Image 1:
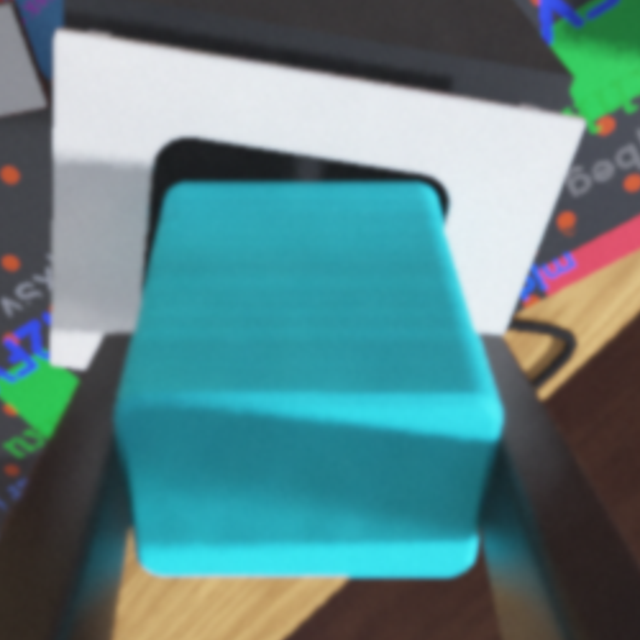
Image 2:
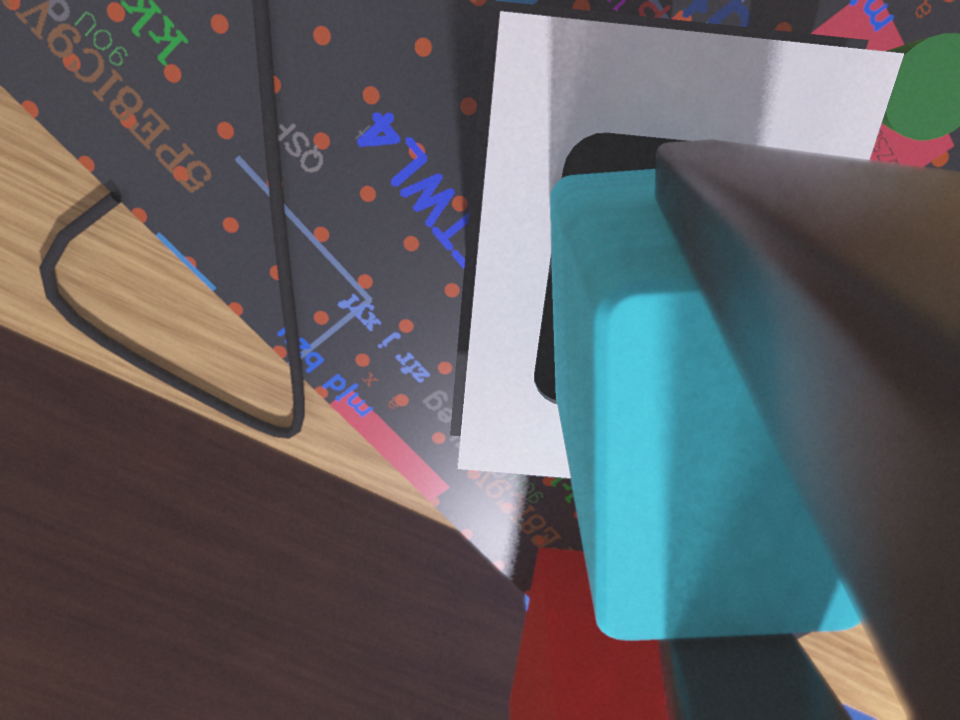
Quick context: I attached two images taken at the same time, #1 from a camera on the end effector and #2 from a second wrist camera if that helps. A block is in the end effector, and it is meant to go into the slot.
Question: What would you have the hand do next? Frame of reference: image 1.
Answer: Twist the block 9.6° clockwise, as seen from its tail end. Then slide it straight in.

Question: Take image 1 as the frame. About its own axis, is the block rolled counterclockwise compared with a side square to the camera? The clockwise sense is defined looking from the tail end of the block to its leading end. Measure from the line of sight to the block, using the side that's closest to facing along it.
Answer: No
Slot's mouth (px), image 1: (290, 253)
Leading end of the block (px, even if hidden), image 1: (299, 263)
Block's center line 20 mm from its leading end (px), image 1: (301, 340)
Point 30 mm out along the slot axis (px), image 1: (292, 375)
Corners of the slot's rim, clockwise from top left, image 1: (154, 129), (461, 178), (405, 358), (138, 321)
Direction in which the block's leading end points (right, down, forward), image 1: [0.00, -0.60, 0.80]
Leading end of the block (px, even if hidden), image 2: (641, 297)
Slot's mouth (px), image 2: (651, 287)
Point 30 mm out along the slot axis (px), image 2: (710, 374)
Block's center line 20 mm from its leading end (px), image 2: (672, 350)
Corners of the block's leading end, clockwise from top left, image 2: (554, 181), (735, 168), (716, 397), (561, 406)
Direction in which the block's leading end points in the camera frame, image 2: [0.01, -0.43, 0.90]
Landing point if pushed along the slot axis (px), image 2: (640, 296)
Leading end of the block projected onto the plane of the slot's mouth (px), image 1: (299, 262)
